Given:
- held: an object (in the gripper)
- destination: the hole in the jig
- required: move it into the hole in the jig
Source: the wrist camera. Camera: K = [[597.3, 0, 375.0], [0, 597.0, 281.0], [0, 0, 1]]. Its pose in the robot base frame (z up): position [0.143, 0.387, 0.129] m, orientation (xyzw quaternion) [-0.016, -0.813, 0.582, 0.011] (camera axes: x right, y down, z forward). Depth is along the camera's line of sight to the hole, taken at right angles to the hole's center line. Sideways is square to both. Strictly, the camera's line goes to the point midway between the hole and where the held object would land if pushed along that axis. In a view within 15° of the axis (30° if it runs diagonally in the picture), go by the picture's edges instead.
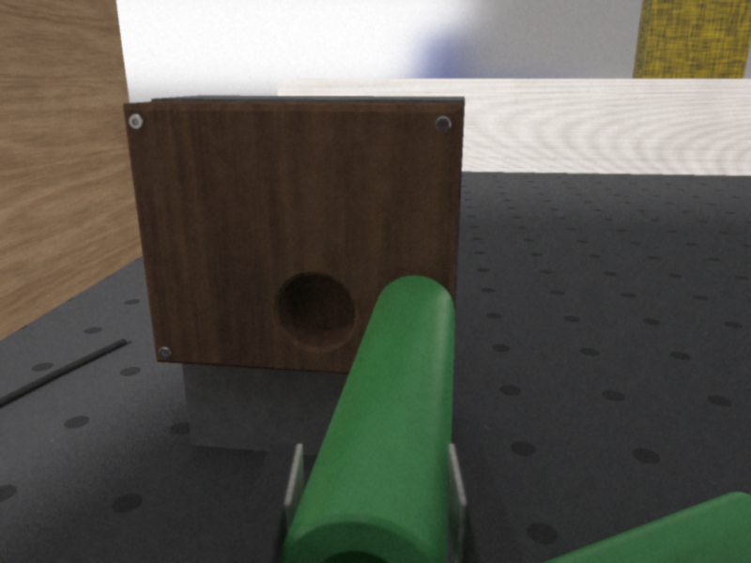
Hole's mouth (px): (315,313)
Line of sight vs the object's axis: 22°
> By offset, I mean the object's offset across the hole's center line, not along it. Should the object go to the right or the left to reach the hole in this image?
The left
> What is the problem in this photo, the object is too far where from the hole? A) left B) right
B
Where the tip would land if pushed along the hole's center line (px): (416,307)
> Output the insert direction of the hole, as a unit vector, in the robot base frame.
[-0.18, -0.98, 0.00]
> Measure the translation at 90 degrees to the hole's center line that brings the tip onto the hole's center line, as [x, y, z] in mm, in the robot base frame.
[34.3, -6.1, -3.9]
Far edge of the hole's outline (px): (302,345)
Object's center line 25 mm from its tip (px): (408,345)
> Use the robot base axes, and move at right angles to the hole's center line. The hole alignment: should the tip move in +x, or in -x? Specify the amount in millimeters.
34.3 mm +x
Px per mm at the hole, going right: 2.9
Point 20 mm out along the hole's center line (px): (300,336)
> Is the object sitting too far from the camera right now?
No
